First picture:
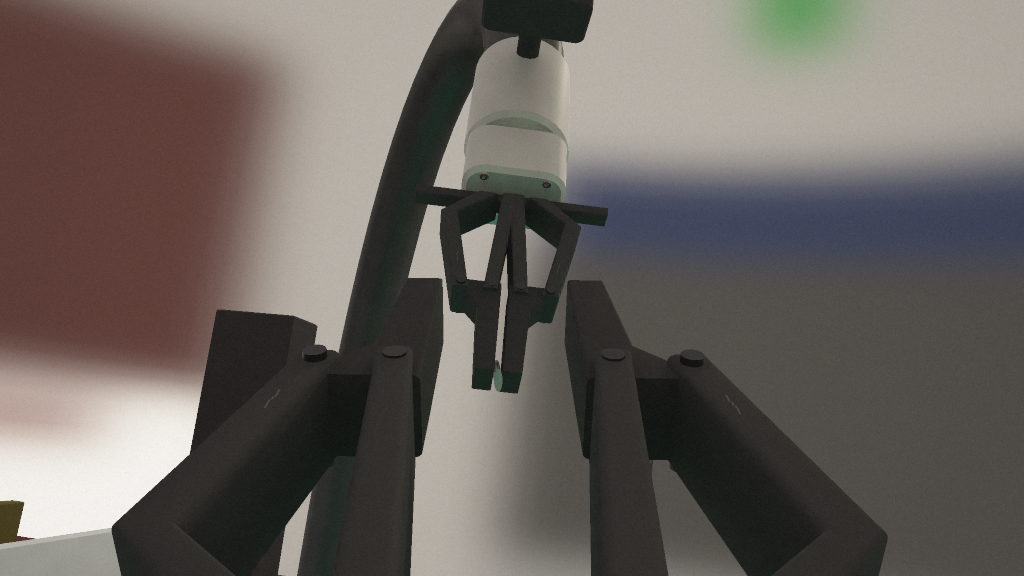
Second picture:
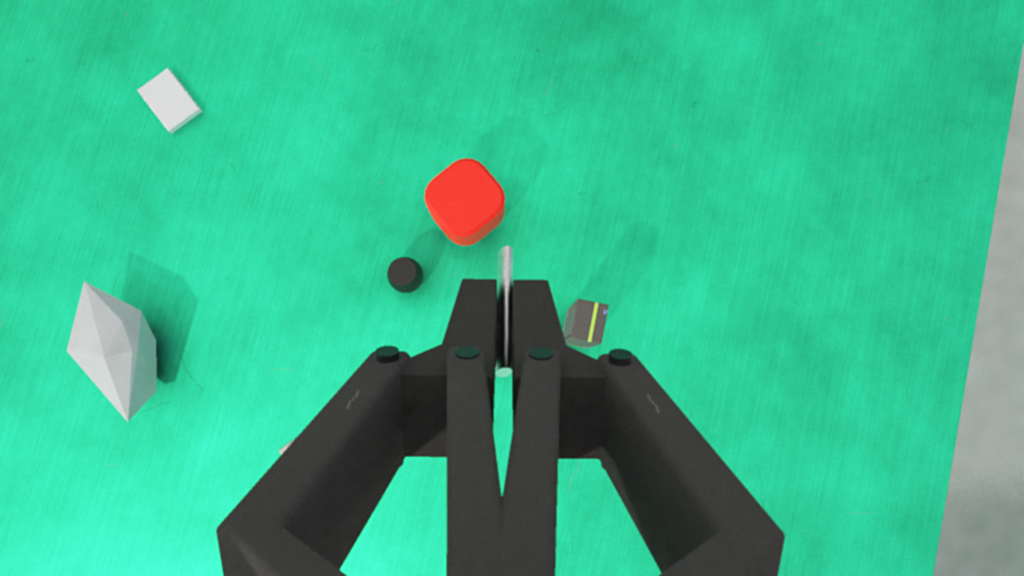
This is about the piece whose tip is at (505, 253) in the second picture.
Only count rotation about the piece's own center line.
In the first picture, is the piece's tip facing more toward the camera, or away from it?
Toward
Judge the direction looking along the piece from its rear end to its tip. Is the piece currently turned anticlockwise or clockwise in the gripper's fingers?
Clockwise
